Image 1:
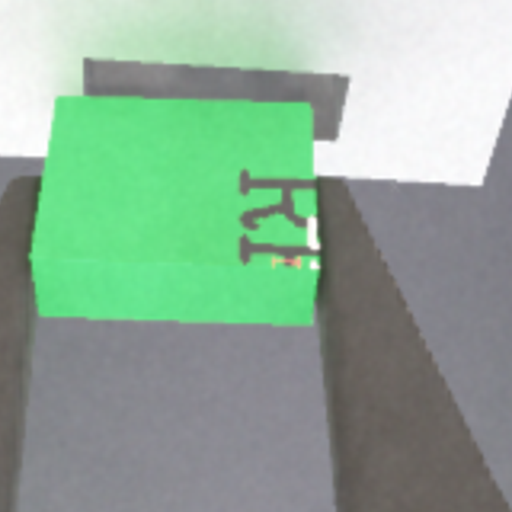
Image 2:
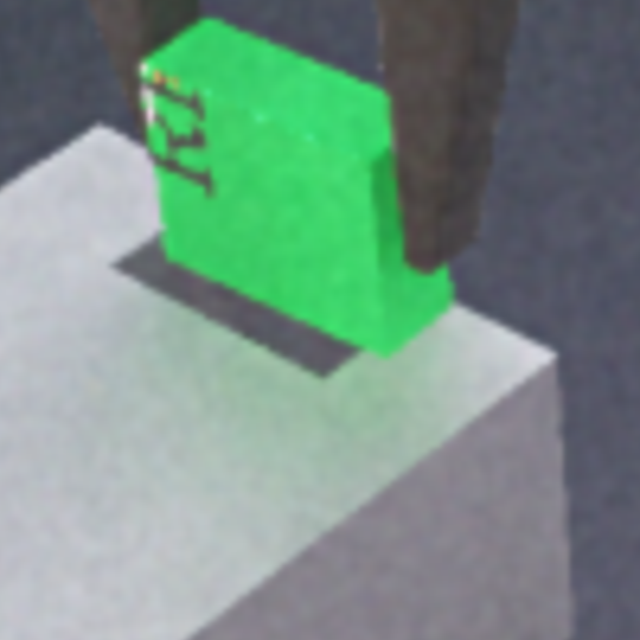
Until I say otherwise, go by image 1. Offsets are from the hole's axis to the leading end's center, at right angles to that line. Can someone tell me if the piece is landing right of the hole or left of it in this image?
It's landing left of it.
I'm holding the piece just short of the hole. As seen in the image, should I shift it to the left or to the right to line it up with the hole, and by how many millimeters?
To the right, 3.7 mm
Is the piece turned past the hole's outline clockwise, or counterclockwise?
counterclockwise
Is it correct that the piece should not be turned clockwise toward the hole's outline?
No
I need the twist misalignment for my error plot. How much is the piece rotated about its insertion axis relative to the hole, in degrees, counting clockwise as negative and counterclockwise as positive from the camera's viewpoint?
3°
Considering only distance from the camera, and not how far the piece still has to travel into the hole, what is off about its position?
It is too far from the camera
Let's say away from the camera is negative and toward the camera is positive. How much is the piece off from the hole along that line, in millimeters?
-5.0 mm
